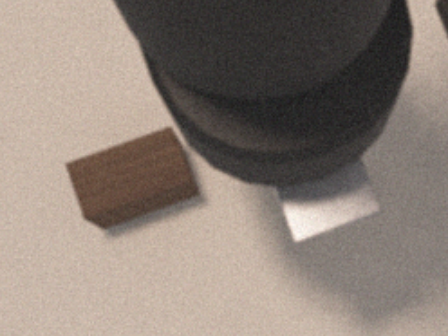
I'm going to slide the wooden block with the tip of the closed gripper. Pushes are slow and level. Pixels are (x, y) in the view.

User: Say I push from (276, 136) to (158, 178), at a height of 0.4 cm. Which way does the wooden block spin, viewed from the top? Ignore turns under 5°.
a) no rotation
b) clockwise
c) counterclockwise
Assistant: a
